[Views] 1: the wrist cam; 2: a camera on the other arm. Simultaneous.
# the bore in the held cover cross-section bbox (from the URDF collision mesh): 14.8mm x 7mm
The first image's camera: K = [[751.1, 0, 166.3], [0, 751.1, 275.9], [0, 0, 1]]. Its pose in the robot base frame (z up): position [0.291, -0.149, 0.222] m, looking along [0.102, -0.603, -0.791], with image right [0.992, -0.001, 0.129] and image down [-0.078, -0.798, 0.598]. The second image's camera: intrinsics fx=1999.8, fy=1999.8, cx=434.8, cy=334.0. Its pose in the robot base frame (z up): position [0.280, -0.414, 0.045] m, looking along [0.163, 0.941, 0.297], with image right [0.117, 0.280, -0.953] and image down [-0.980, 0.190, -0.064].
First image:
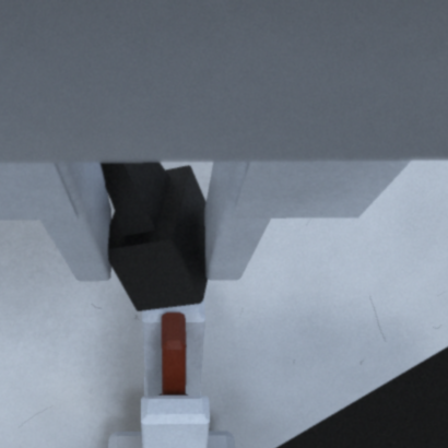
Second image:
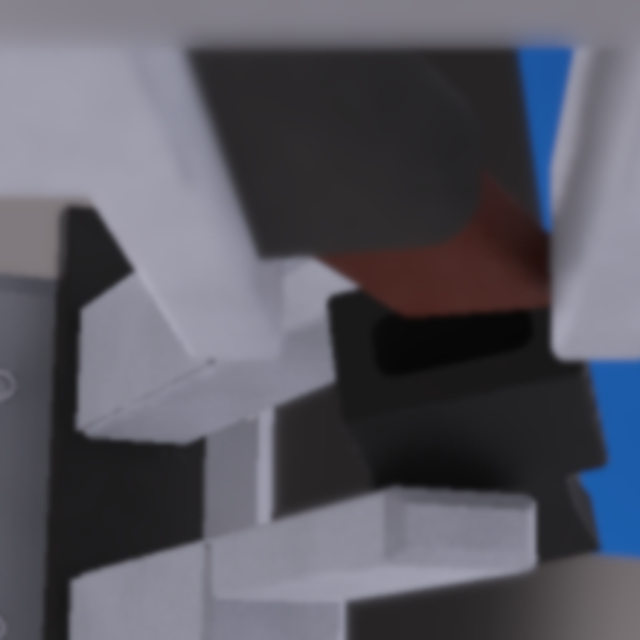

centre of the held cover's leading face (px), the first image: x=178, y=269
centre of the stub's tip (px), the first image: x=173, y=325
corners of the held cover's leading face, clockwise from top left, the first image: x=156, y=238, x=219, y=228, x=203, y=304, x=135, y=313
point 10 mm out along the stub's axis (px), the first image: x=173, y=291
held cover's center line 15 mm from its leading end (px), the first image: x=152, y=215
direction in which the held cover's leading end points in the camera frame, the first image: [0.36, 0.70, 0.62]
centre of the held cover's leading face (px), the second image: x=451, y=332
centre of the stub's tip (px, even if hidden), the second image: x=481, y=278
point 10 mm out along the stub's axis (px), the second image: x=516, y=304
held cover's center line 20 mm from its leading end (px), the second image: x=489, y=439
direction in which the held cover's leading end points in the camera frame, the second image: [-0.20, -0.53, -0.83]
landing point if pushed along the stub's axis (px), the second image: x=365, y=276
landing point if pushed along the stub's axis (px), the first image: x=178, y=353
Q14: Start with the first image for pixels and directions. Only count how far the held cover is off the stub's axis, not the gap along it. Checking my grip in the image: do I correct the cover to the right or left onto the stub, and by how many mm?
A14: Left, 1.0 mm
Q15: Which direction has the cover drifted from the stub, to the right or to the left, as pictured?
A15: It has drifted to the right.
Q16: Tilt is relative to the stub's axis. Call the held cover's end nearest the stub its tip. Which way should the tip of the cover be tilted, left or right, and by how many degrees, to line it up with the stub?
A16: Left, 21 degrees
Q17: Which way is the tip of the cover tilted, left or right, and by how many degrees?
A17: Right, 21 degrees
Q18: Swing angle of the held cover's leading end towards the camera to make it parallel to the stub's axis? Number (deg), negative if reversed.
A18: 6
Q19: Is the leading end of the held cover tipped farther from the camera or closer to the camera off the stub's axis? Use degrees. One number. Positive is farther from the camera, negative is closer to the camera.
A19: 6
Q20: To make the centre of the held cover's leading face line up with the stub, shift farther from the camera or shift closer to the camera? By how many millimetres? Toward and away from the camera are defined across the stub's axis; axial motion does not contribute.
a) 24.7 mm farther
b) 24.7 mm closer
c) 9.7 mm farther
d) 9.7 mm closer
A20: c
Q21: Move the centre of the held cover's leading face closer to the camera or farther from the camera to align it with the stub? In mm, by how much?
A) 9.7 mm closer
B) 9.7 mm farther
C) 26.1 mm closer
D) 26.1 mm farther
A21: B
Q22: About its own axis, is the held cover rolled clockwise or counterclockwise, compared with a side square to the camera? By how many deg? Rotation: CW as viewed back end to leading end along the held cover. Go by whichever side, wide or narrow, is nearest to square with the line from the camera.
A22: 28 deg clockwise
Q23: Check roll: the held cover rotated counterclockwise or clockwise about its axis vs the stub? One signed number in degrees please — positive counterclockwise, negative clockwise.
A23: -13
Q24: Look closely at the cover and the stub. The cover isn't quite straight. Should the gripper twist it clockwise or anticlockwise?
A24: anticlockwise
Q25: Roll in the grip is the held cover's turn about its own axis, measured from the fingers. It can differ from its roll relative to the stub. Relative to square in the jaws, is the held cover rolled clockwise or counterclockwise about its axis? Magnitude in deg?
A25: 12 deg clockwise
